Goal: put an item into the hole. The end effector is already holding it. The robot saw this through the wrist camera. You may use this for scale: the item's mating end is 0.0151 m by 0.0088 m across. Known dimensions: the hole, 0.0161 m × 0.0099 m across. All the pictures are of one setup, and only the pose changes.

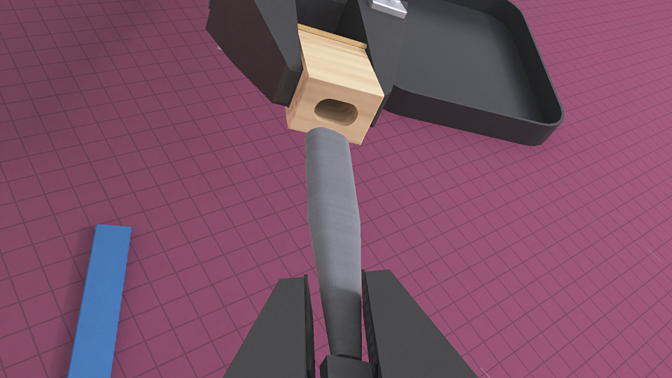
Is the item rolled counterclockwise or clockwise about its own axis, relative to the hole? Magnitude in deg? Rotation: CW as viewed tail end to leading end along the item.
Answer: 2 deg clockwise
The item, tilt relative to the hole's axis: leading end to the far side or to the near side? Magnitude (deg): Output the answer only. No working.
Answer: 3 deg to the far side
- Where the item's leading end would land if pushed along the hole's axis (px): (321, 115)

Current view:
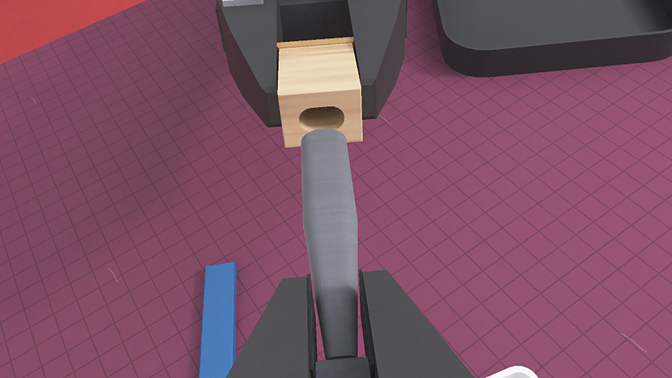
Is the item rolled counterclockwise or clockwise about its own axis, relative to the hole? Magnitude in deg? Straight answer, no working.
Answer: 0 deg
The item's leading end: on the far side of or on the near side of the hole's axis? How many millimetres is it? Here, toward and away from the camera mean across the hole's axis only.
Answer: 0.0 mm
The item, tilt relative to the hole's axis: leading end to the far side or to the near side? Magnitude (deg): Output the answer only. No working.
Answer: 0 deg
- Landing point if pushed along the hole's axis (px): (321, 119)

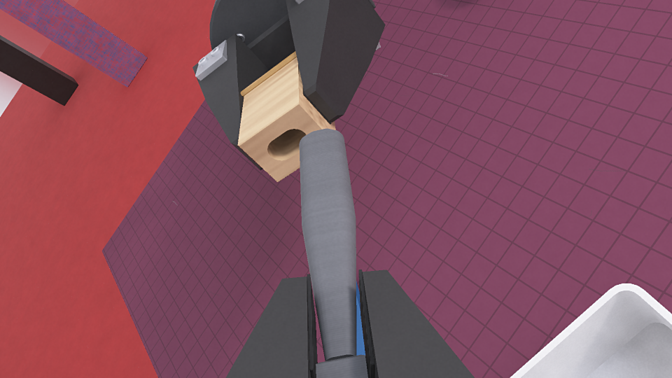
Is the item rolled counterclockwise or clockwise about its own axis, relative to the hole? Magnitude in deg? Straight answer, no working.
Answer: 24 deg clockwise
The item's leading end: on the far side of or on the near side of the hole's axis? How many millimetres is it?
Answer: 10.5 mm to the near side
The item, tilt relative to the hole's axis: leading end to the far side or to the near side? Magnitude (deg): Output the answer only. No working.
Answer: 0 deg
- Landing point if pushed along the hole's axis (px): (319, 119)

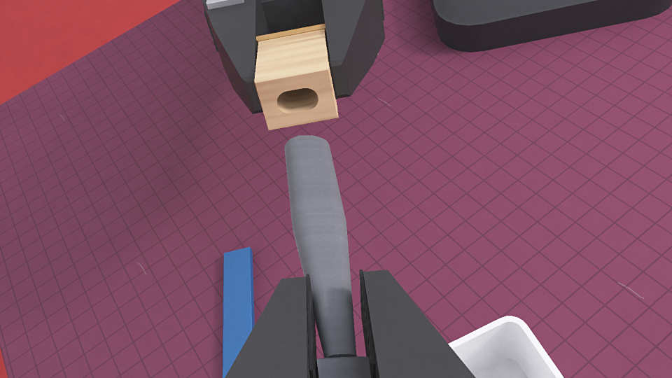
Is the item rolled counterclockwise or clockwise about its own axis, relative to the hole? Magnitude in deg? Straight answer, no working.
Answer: 16 deg clockwise
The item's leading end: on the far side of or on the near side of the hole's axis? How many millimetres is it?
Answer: 2.3 mm to the near side
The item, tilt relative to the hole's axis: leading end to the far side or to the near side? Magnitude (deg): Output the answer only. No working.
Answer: 2 deg to the far side
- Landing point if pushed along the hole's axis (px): (304, 95)

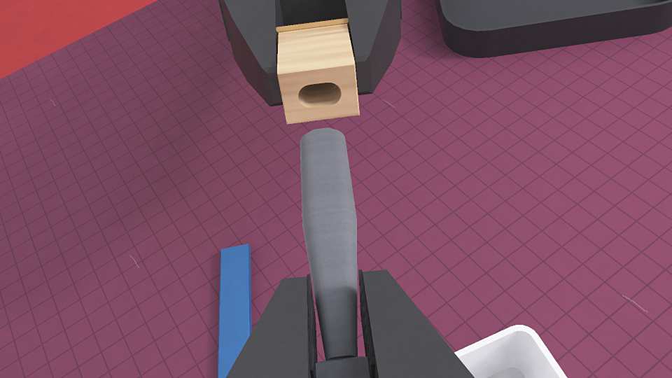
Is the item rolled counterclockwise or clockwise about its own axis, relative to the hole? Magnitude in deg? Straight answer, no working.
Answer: 0 deg
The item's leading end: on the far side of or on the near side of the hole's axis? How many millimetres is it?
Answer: 0.1 mm to the far side
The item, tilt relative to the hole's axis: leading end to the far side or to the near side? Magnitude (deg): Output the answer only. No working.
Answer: 0 deg
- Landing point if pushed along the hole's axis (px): (318, 95)

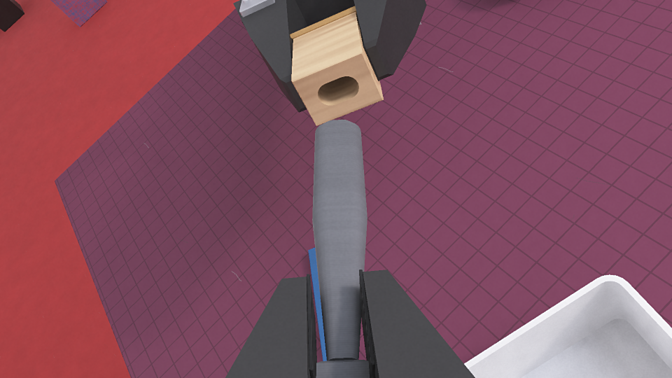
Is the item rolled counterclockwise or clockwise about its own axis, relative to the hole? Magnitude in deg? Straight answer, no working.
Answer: 21 deg clockwise
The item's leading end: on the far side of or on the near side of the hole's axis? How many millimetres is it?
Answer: 3.6 mm to the near side
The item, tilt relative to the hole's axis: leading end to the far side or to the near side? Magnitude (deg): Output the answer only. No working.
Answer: 1 deg to the near side
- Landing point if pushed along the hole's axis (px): (334, 82)

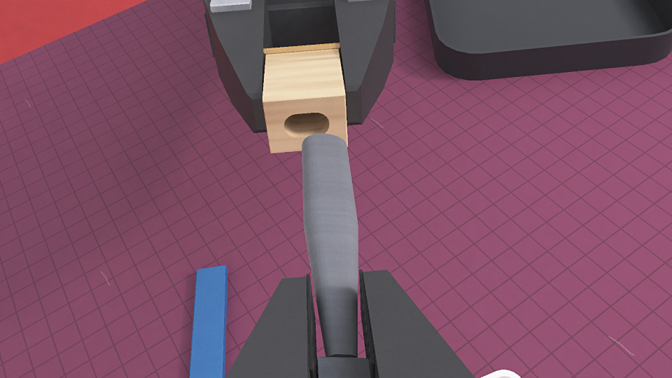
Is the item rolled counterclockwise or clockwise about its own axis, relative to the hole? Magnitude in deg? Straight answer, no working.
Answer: 11 deg clockwise
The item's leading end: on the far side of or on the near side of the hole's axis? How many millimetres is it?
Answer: 0.2 mm to the near side
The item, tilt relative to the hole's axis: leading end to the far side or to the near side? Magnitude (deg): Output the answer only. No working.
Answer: 2 deg to the far side
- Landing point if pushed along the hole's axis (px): (322, 123)

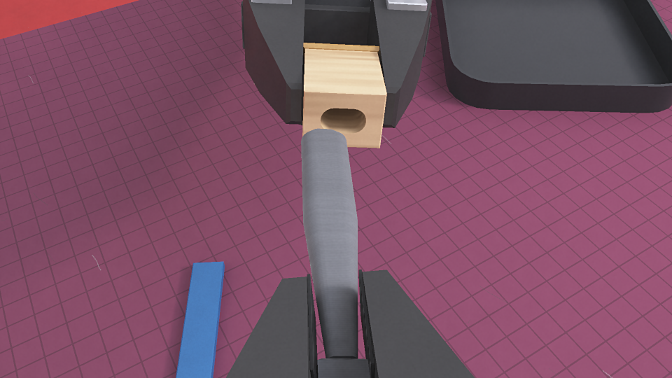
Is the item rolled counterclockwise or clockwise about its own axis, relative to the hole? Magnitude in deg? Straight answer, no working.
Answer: 2 deg clockwise
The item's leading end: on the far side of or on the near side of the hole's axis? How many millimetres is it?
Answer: 0.7 mm to the near side
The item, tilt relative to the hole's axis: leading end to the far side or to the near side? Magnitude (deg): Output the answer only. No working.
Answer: 2 deg to the near side
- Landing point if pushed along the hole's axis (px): (322, 120)
